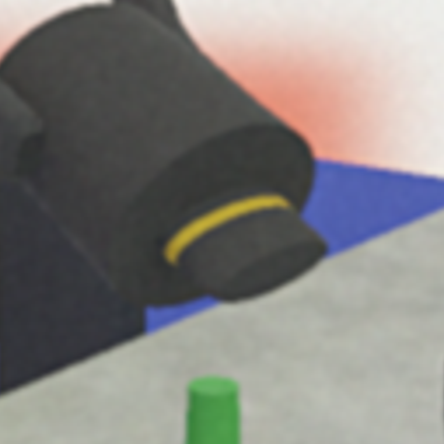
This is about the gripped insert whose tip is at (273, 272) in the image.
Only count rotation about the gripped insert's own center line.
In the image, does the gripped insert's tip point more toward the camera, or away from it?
toward
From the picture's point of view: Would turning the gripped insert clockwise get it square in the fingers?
yes
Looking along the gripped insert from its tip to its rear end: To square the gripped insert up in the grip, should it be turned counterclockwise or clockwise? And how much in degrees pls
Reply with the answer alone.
clockwise, 11°
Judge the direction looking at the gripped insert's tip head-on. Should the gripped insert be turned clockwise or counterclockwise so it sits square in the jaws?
clockwise
